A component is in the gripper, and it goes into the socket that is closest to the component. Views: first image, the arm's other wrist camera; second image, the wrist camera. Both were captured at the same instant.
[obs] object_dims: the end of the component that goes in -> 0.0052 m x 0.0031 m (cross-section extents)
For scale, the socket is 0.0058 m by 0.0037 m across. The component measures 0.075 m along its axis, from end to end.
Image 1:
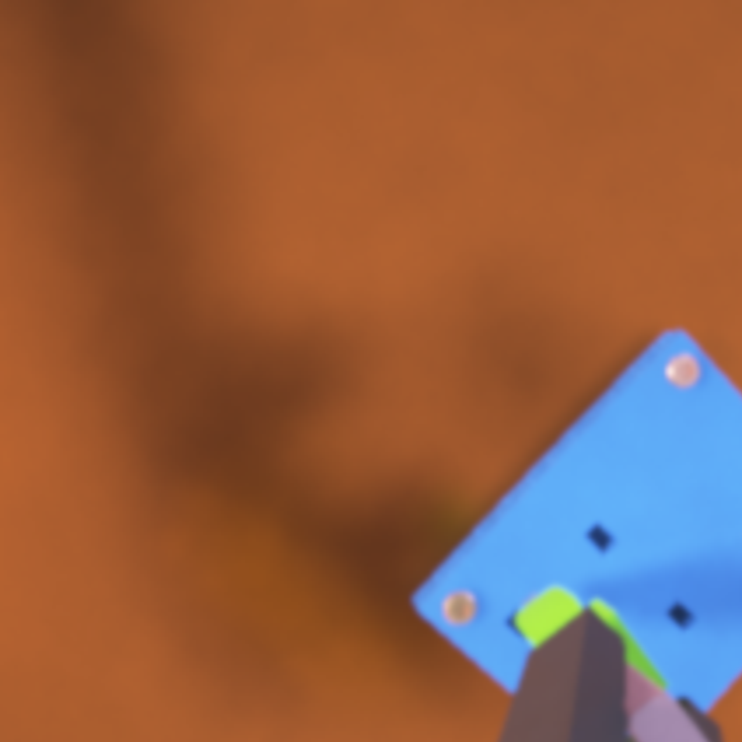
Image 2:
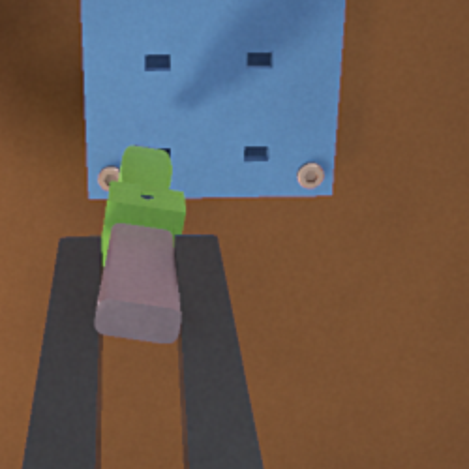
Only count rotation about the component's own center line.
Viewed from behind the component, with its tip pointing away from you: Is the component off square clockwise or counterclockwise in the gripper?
clockwise
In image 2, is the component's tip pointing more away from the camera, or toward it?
away
